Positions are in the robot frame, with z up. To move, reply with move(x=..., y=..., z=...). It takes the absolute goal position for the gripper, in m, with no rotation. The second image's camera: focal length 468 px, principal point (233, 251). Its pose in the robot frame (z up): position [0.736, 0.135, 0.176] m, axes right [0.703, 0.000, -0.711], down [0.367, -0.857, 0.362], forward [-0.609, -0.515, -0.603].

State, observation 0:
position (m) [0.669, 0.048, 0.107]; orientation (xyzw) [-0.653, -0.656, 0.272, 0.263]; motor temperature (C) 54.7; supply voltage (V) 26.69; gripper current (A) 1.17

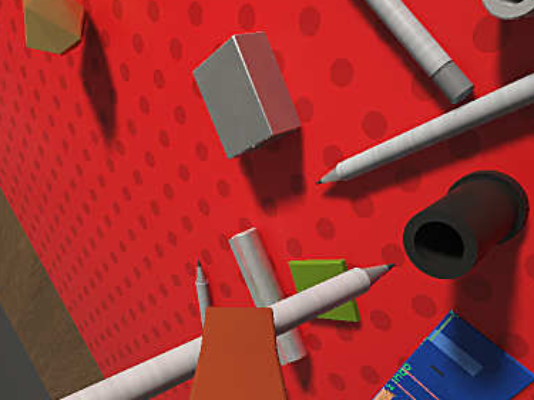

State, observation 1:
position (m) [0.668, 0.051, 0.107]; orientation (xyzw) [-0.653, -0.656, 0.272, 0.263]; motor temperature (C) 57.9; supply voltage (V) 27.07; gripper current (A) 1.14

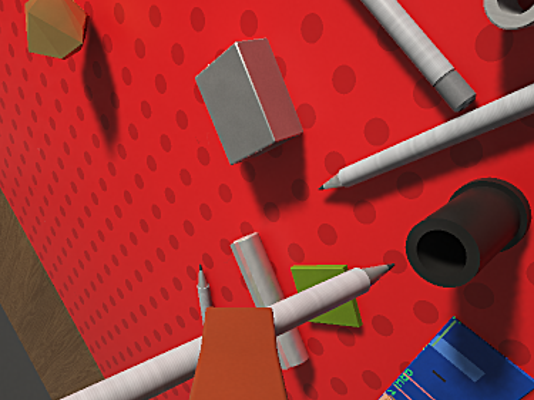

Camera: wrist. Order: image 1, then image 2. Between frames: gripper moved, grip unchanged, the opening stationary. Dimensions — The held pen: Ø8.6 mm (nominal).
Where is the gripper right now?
[0.668, 0.051, 0.107]
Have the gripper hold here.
move(x=0.668, y=0.051, z=0.107)
